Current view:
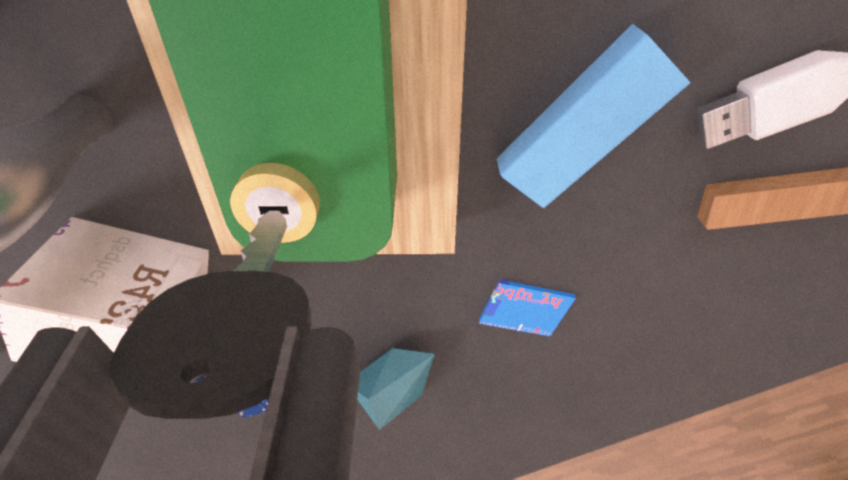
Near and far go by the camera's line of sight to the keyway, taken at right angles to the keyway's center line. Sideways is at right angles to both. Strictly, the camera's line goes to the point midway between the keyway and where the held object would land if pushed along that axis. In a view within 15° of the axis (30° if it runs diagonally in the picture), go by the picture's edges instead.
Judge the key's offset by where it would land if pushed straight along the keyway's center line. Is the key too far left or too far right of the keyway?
right

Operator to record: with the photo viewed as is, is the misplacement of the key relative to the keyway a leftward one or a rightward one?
Rightward

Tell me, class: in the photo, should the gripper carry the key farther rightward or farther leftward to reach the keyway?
It should carry it farther leftward.

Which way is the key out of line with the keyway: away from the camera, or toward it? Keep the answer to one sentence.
It is out of line toward the camera.

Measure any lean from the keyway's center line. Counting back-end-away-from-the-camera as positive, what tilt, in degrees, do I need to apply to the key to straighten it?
3 degrees
